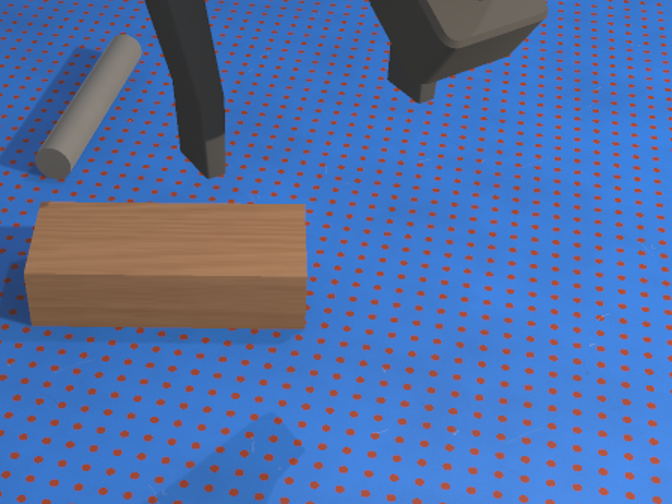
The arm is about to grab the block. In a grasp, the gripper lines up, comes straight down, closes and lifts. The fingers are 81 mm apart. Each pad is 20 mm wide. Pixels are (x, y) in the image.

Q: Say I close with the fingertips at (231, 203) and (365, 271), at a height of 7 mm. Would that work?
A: No.
